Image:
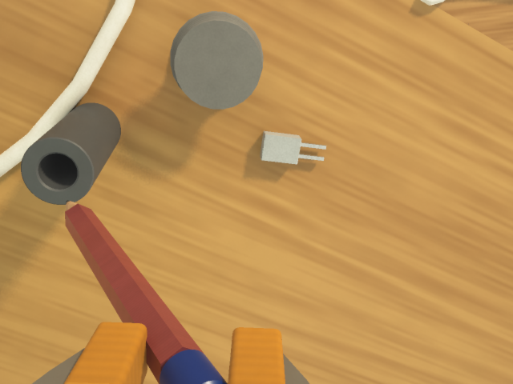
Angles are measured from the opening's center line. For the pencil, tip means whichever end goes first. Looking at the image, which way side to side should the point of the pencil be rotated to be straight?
Right
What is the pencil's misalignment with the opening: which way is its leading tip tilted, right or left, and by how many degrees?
Left, 24 degrees
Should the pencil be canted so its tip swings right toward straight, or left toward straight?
Right
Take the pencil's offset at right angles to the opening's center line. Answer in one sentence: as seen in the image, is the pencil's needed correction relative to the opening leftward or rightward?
Its needed correction is leftward.
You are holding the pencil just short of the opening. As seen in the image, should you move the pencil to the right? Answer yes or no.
No
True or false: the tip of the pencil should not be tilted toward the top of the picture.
False
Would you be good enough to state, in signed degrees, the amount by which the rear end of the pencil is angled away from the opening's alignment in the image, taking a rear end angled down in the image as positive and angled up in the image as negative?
-2°
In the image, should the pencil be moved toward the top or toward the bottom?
Top
